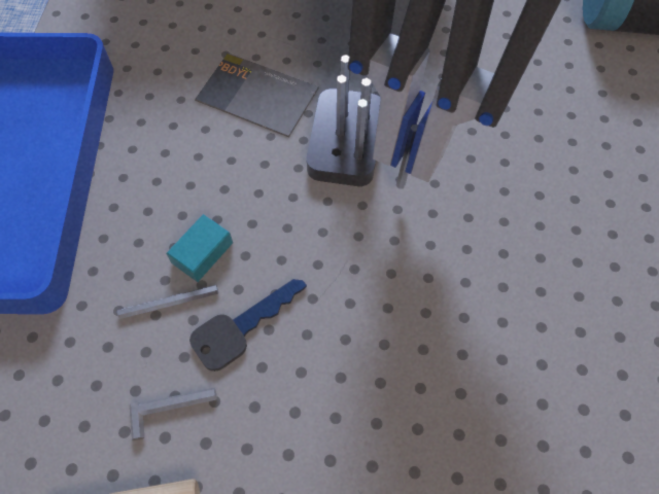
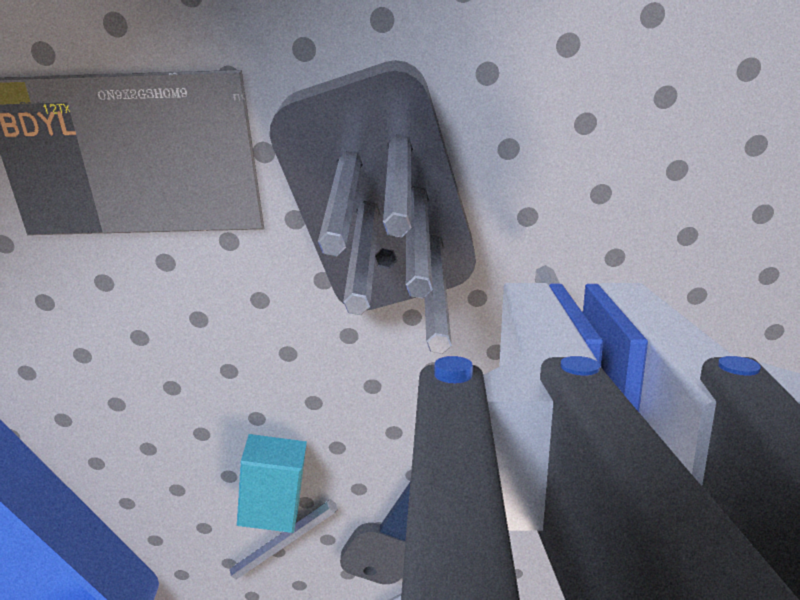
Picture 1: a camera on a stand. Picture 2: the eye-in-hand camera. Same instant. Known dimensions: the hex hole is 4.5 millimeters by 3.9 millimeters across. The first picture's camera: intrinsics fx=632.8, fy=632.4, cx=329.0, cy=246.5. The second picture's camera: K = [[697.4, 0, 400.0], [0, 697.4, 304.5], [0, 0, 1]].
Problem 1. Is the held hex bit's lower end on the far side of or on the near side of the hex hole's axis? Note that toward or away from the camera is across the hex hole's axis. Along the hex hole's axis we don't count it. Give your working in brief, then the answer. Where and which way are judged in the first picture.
The first picture: tip at (400, 185), hex hole at (336, 152)
The second picture: tip at (543, 273), hex hole at (385, 258)
Let g be the gap along the axis, d the offset away from the first picture's camera, and s the offset to the right in the first picture
s ≈ 30.0 mm
In the first picture it looks -14.2 mm out along the axis: 0.57 g + 0.82 d - 0.08 s = -14.2
In the second picture it looks 1.0 mm out along the axis: 0.45 g - 0.81 d - 0.37 s = 1.0
Solving: g = 0.4 mm, d = -14.7 mm
=> Near side
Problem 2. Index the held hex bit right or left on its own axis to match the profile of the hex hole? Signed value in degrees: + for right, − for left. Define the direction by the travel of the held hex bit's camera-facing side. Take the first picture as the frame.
18
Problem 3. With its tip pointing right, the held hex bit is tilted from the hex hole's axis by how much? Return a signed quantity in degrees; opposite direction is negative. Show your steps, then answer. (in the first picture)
Tip at (400, 185)
30 mm back along its center line: (410, 145)
If it were straight, that would be at (408, 146)
The difference has a component of 2.6 px right
At about 2.51 px/mm, that's 2.6 / 2.51 = 1.0 mm
Its back end leans asin(1.0 / 30) = 2° that way, so its tip points left
=> -2
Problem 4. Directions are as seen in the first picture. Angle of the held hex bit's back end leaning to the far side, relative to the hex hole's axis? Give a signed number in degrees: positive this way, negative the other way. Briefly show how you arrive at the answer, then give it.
Tip at (400, 185)
30 mm back along its center line: (410, 145)
If it were straight, that would be at (408, 146)
The difference has a component of 0.6 px to the far side
At about 2.07 px/mm, that's 0.6 / 2.07 = 0.3 mm
Its back end leans asin(0.3 / 30) = 1° that way, so its tip points to the near side
=> 1
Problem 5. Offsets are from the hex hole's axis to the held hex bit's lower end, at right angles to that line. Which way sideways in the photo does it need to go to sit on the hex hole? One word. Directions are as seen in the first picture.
left
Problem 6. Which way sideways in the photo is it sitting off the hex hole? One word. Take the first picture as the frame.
right
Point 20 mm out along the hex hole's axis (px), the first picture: (337, 125)
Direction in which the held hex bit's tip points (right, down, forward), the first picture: [-0.04, 0.44, 0.90]
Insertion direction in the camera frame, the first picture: [0.00, 0.44, 0.90]
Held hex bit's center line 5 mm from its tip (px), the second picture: (548, 284)
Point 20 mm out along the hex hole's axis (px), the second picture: (382, 307)
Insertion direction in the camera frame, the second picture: [0.01, -0.51, 0.86]
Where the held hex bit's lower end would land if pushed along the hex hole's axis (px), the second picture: (543, 272)
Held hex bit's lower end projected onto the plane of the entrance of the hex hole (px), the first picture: (400, 185)
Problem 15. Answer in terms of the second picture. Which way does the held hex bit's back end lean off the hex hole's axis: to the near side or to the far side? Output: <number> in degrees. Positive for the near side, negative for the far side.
1
